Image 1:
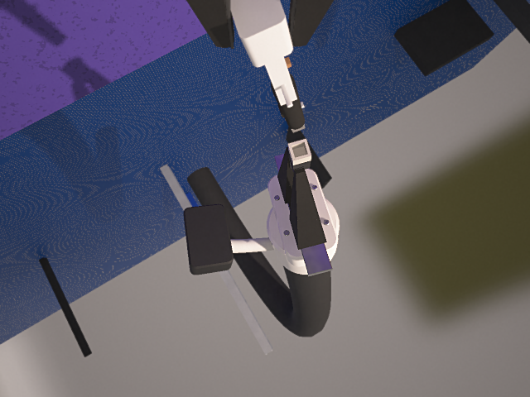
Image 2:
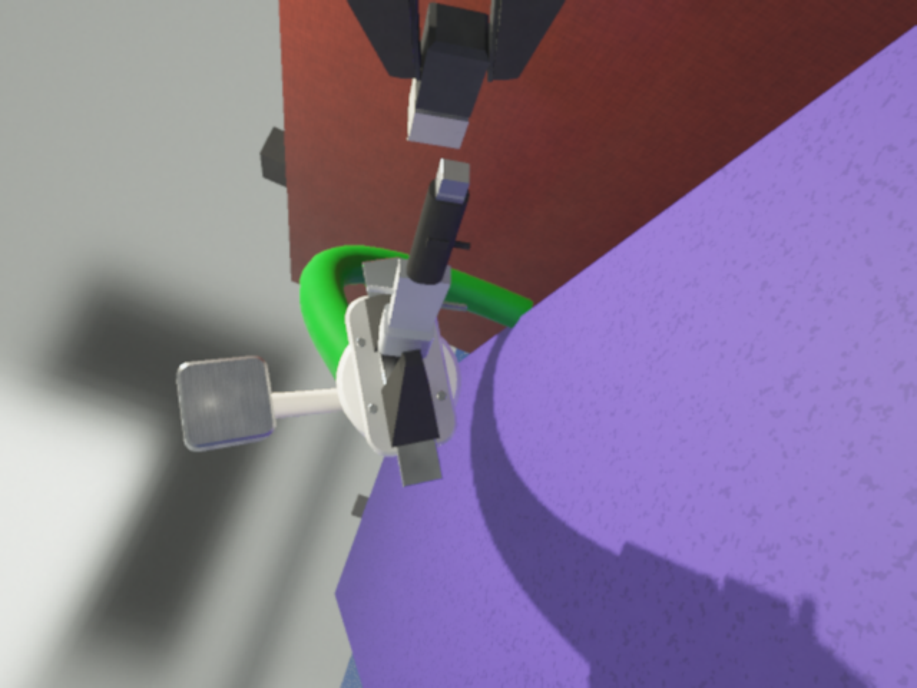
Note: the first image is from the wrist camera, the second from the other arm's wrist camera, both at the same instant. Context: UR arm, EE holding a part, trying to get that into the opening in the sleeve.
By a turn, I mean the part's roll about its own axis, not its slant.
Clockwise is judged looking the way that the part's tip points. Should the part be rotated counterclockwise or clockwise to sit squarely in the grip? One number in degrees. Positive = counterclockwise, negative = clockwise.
-16.0
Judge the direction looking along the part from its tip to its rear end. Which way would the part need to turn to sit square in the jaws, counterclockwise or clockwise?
Counterclockwise
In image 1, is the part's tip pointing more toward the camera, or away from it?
Away
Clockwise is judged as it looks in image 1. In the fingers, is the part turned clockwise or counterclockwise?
Counterclockwise
